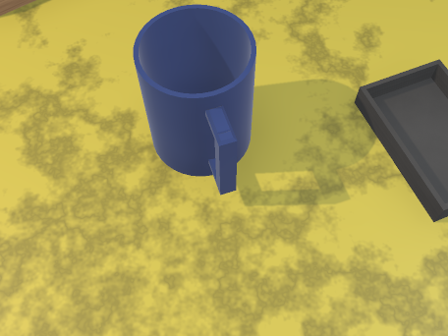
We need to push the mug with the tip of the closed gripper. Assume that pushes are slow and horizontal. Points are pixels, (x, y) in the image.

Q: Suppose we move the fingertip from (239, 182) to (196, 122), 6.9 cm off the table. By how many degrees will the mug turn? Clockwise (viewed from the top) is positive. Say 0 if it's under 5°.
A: 18
